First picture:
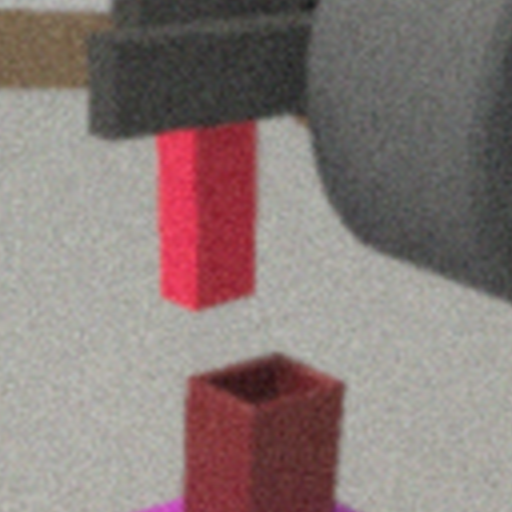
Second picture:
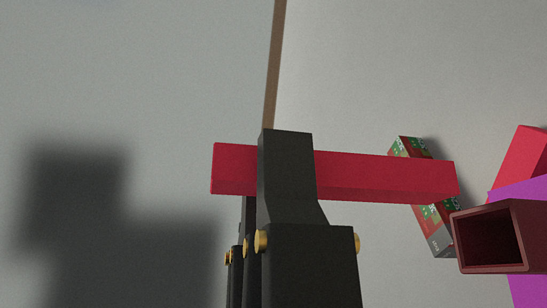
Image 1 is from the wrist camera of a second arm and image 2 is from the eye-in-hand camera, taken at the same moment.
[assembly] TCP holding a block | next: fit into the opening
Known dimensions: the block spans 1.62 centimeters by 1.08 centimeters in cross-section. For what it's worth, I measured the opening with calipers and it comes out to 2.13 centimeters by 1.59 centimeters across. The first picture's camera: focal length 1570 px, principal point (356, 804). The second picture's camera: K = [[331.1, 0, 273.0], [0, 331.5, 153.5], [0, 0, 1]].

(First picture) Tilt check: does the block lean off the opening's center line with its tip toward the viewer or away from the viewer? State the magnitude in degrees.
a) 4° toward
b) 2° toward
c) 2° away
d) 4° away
c

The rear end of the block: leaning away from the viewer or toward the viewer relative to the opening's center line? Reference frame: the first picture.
toward

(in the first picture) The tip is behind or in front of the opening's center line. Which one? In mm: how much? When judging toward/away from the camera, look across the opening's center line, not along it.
behind, 12 mm

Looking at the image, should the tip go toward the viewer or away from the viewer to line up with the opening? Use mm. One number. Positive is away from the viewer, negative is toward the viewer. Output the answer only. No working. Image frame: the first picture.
-12

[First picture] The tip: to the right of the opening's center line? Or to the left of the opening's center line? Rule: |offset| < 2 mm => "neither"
left

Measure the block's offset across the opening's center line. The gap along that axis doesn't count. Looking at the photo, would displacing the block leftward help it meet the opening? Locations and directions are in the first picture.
No

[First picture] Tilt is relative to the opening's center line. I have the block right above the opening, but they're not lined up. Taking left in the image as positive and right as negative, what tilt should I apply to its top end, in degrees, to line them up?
-2°
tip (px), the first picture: (208, 297)
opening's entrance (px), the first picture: (266, 379)
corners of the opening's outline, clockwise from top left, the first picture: (200, 378), (277, 356), (331, 381), (254, 404)
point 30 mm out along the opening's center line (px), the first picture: (275, 227)
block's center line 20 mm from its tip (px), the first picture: (208, 195)
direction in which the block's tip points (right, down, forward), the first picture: [-0.05, 0.79, 0.62]
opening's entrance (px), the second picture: (483, 238)
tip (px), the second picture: (441, 184)
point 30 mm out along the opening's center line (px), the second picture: (400, 235)
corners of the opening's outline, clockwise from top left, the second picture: (454, 219), (506, 207), (520, 263), (463, 266)
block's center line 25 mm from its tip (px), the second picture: (371, 179)
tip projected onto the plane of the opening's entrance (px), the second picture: (470, 186)
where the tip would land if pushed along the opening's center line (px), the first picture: (206, 353)

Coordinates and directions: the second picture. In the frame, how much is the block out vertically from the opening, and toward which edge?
17 mm, toward the top edge

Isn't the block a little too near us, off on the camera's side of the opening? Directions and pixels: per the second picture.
No
